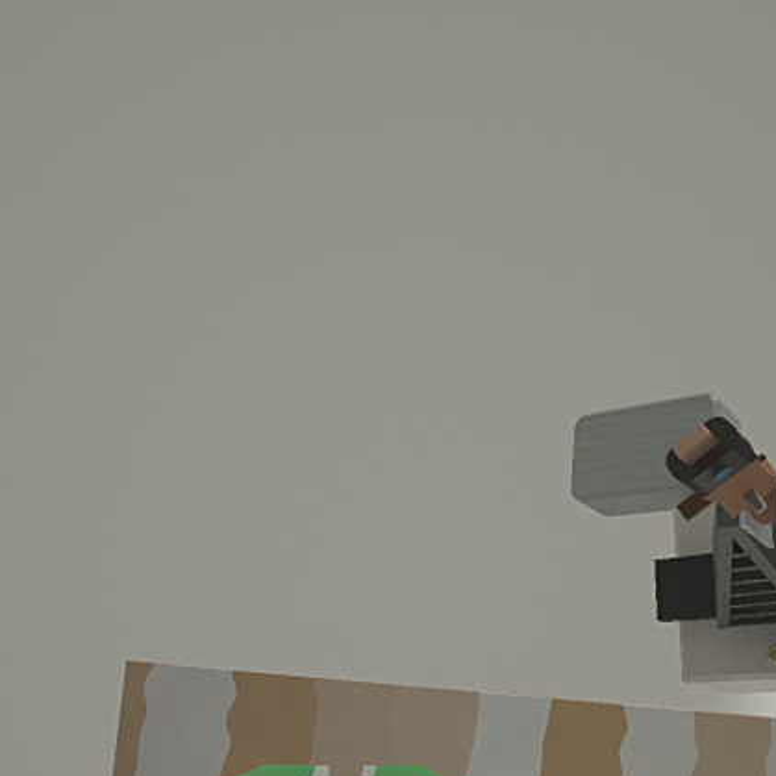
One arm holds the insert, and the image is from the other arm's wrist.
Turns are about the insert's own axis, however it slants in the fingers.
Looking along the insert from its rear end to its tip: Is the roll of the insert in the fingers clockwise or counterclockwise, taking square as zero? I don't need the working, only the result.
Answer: Clockwise
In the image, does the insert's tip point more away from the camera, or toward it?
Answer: Toward
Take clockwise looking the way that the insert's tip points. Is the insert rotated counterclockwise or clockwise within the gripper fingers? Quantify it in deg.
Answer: Clockwise, 30°
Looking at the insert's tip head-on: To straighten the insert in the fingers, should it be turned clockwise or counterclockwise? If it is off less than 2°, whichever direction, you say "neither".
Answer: Clockwise
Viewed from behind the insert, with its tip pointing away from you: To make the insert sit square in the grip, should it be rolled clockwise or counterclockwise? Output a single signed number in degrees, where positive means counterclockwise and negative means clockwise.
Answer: +30
